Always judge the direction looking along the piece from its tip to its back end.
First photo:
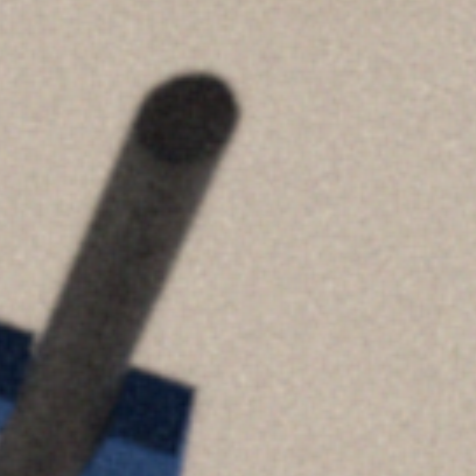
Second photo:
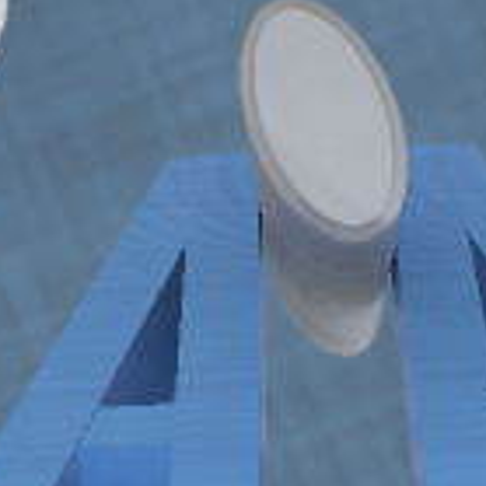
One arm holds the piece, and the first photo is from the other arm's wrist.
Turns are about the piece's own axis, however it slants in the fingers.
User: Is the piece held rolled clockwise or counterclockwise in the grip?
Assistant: Clockwise
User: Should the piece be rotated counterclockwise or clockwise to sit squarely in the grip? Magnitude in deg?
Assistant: Counterclockwise, 18°
